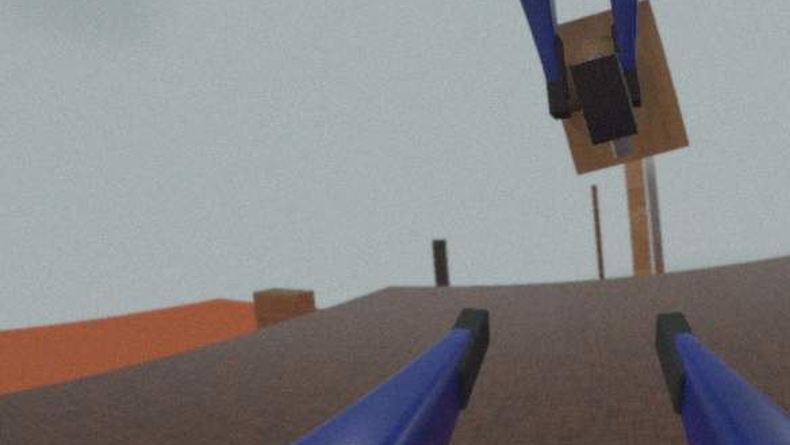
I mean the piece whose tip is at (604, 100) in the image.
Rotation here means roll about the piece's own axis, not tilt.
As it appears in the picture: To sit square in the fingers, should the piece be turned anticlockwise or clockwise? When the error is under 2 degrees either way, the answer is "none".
clockwise

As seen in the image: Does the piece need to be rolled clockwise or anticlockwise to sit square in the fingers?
clockwise

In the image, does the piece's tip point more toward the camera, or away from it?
toward

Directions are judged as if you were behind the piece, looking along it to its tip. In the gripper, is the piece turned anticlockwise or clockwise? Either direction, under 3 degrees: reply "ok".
clockwise
